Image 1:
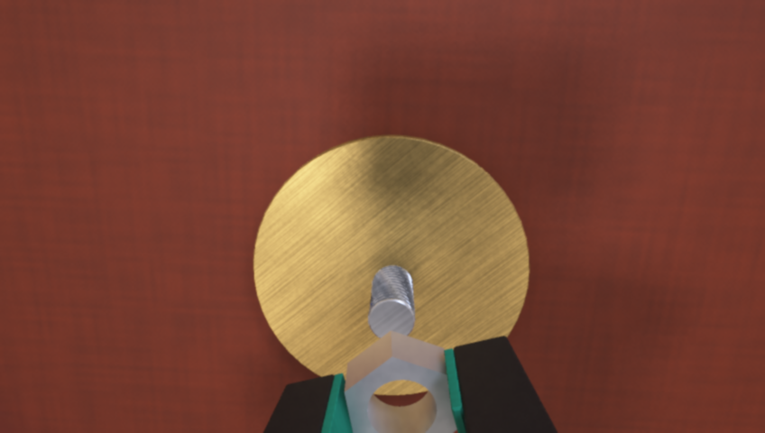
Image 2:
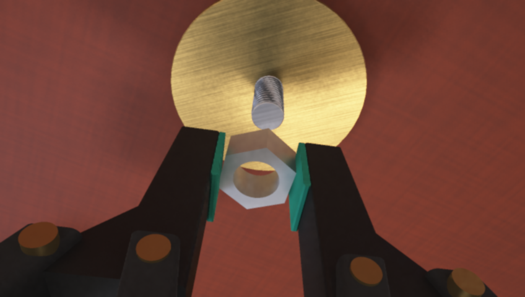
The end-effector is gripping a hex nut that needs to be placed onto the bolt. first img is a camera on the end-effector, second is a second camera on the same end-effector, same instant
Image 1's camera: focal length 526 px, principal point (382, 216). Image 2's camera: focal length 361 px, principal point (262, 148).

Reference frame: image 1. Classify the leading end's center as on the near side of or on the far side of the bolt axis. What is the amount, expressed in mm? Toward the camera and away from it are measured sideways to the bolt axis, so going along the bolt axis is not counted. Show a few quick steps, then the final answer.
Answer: Image 1: leading end at (400, 379), bolt at (391, 321)
Image 2: leading end at (258, 158), bolt at (267, 117)
Let g be the gap along the axis, d the offset away from image 1's camera, and s the offset to the right in image 1
s ≈ 1.7 mm
In image 1 it looks 9.4 mm out along the axis: 0.45 g + 0.89 d - 0.01 s = 9.4
In image 2 it looks 10.2 mm out along the axis: 0.49 g - 0.81 d - 0.33 s = 10.2
Solving: g = 21.5 mm, d = -0.3 mm
So: near side, 0.3 mm
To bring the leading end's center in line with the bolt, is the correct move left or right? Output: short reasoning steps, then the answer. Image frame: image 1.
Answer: Leading end at (400, 379), bolt at (391, 321)
Gap along the axis ≈ 21.6 mm
Pushed straight on, it lands at (399, 319)
Its miss has a component of 8.1 px right
Scale that way ≈ 4.84 px/mm
Offset = 8.1 / 4.84 = 1.7 mm
So: left
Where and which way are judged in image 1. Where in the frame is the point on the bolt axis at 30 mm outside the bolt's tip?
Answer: (389, 412)
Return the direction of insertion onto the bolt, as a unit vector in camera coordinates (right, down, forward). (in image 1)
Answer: [0.03, -0.27, 0.96]
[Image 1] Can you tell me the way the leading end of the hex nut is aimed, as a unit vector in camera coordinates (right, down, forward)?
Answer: [0.00, -0.26, 0.97]
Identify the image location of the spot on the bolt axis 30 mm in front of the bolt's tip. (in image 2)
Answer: (264, 181)
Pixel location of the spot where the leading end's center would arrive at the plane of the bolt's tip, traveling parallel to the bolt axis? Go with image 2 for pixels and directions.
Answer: (262, 115)
